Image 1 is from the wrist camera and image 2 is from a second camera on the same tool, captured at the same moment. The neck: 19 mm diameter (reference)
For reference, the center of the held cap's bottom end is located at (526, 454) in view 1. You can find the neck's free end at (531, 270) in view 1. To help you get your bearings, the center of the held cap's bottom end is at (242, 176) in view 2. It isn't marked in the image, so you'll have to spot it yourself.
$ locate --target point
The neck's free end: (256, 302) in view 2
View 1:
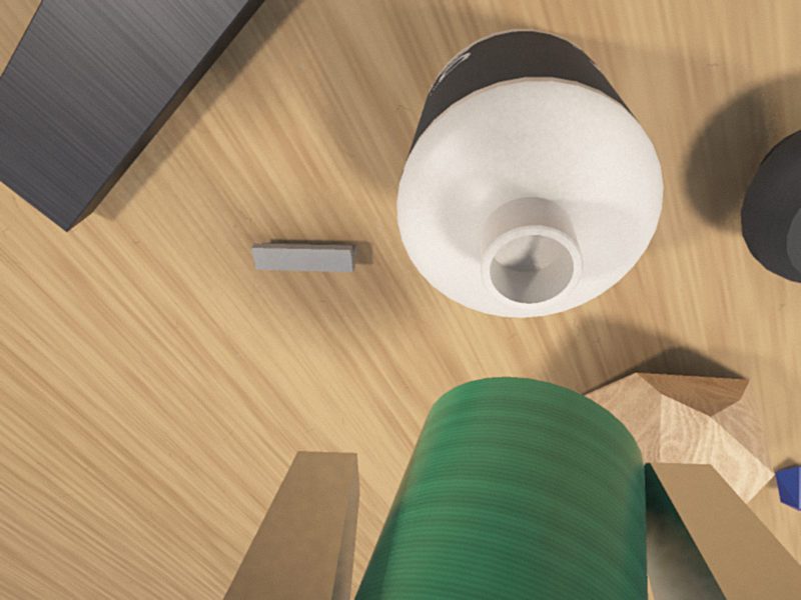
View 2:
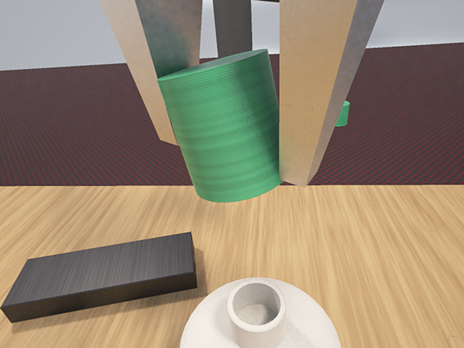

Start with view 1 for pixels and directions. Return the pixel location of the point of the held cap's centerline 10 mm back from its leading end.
(512, 530)
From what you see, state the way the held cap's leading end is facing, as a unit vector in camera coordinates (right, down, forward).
[0.33, -0.57, 0.76]
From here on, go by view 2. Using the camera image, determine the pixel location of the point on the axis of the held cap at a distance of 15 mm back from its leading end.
(227, 122)
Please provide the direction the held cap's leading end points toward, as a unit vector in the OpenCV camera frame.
[0.25, 0.88, 0.40]
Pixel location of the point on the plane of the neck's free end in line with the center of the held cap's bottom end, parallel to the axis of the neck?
(250, 290)
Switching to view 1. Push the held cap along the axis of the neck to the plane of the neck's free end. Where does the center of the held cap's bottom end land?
(511, 255)
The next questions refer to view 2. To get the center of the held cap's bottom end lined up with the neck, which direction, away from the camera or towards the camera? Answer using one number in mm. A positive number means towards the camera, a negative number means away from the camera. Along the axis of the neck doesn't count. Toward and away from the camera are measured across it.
4.8
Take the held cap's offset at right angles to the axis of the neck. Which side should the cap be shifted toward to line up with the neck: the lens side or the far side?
the lens side
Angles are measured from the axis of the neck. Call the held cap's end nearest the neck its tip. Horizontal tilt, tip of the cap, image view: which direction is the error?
Right
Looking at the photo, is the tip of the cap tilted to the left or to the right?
To the right.
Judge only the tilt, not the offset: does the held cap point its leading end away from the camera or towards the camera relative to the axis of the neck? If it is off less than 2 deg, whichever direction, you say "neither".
towards
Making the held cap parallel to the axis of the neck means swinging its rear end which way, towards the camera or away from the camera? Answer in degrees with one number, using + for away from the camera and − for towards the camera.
-6
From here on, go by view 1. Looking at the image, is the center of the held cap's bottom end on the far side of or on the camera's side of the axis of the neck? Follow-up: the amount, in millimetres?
3.9 mm to the camera's side
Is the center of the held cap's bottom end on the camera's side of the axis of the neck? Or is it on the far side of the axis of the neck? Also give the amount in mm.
3.9 mm to the camera's side
